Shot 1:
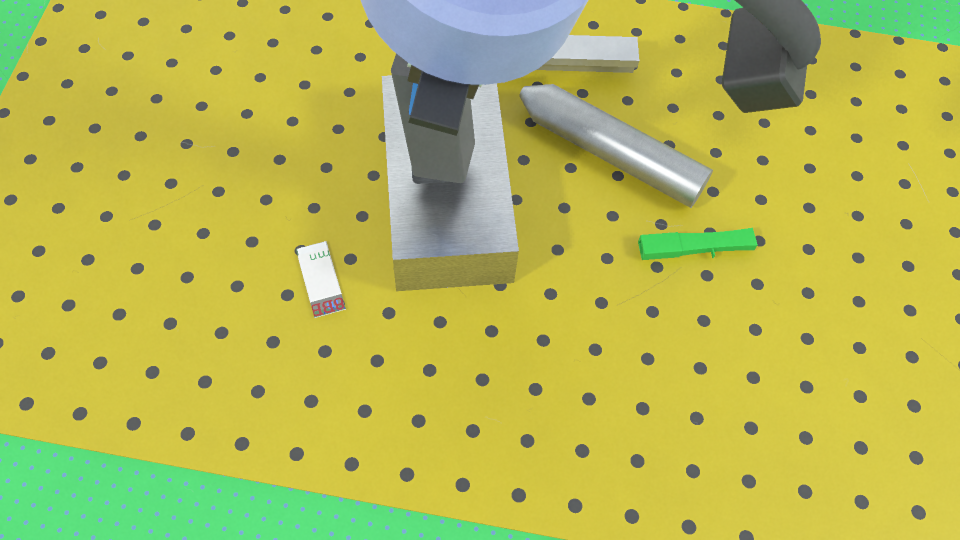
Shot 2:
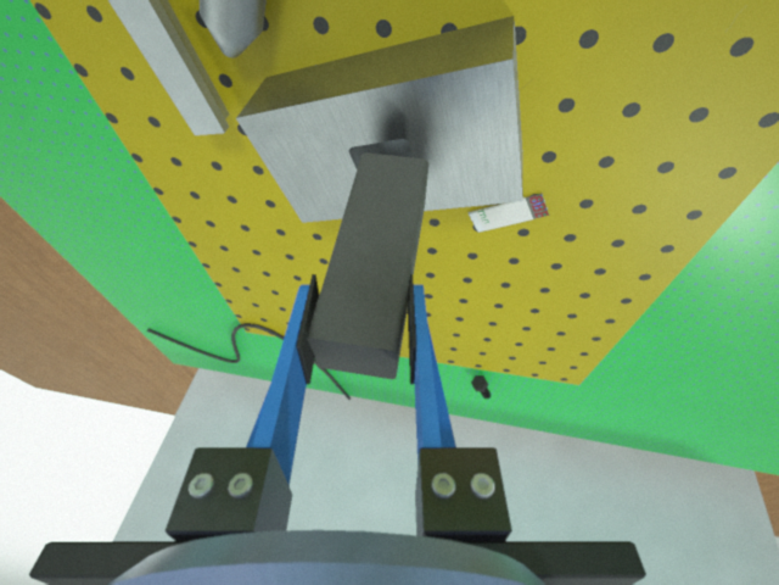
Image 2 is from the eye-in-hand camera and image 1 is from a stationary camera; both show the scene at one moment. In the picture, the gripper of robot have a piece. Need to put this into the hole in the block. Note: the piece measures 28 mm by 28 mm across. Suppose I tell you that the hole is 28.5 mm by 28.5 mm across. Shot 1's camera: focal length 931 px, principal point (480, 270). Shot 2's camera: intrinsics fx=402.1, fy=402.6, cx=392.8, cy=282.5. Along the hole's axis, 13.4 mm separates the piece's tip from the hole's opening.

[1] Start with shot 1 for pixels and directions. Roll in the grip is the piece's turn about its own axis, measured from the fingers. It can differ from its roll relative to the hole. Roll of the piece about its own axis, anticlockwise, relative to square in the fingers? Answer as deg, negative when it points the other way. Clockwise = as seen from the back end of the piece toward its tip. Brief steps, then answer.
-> Across its tip, its midline runs from (418, 153) to (470, 161)
Square in the fingers, that would run from (418, 153) to (470, 161)
So it's rolled about 0°
So: 0
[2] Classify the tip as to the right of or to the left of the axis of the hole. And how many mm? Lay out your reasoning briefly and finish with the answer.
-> Tip at (444, 157), hole at (437, 160)
Gap along the axis ≈ 13.4 mm
Pushed straight in, it lands at (444, 171)
Its miss has a component of 6.6 px to the right
Scale that way ≈ 1.87 px/mm
Offset = 6.6 / 1.87 = 3.5 mm
So: 3.5 mm right
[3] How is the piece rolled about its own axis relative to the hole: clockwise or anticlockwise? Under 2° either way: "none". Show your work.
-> Across its tip, its midline runs from (418, 153) to (470, 161)
Matched to the hole, that would run from (417, 160) to (470, 154)
So it's rolled about 18° clockwise
So: Clockwise
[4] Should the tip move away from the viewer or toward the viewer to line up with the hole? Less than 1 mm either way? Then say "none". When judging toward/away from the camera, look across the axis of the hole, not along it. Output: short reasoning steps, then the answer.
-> Shot 1: tip at (444, 157), hole at (437, 160)
Shot 2: tip at (394, 181), hole at (386, 169)
Let g be the gap along the axis, d the offset away from shot 1's camera, and s the offset to the right in shot 1
s ≈ 3.5 mm
In shot 1 it looks 1.3 mm out along the axis: 0.56 g + 0.83 d - 0.01 s = 1.3
In shot 2 it looks 5.0 mm across the axis (right is positive): -0.89 d - 0.46 s = 5.0
Solving: g = 13.4 mm, d = -7.4 mm
So: Away
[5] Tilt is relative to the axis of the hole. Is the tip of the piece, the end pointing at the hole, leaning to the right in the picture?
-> Yes
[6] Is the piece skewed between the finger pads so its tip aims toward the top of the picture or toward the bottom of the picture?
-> Down
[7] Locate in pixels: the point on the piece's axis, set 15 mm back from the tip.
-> (441, 140)
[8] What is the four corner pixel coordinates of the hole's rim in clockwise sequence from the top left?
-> (409, 140), (461, 136), (466, 180), (412, 184)
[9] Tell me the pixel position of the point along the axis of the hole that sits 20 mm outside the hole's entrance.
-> (437, 138)
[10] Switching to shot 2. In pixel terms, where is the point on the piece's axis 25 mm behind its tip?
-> (384, 226)
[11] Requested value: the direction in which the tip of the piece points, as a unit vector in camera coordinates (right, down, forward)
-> [0.16, -0.85, 0.51]
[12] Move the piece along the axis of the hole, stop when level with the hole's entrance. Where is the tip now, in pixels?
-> (400, 162)
